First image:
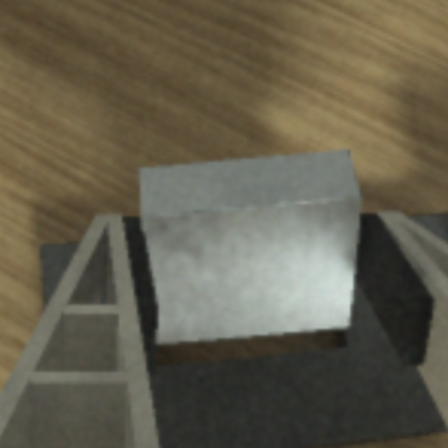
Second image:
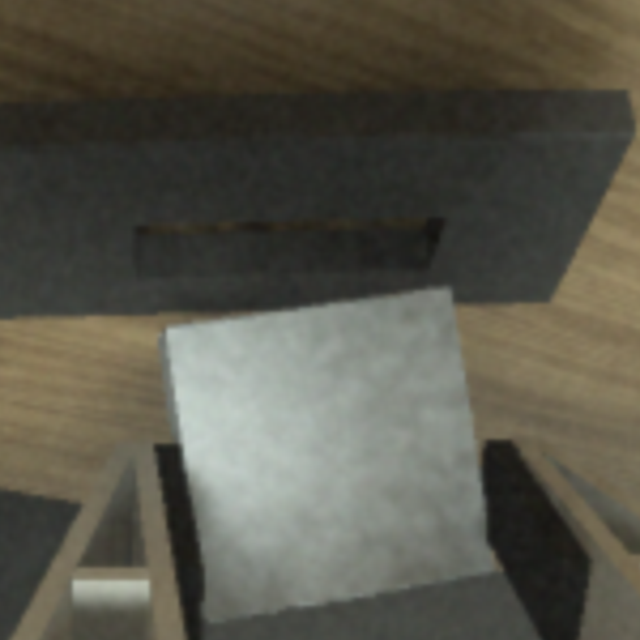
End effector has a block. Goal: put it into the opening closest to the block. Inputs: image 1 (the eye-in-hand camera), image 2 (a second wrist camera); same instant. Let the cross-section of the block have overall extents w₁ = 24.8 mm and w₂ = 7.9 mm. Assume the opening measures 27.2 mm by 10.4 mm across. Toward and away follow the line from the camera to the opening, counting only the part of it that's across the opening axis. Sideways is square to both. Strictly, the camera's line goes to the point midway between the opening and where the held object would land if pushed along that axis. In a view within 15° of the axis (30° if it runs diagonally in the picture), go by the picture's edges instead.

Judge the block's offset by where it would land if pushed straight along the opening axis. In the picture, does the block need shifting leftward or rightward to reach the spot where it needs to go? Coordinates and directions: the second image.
It needs shifting leftward.
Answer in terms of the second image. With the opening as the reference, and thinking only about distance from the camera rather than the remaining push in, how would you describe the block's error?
Closer to the camera than the target
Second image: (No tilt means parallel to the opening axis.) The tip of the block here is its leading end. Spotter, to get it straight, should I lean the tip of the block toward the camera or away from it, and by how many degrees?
Away from the camera, 20°
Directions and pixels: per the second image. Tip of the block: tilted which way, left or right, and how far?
5° to the left
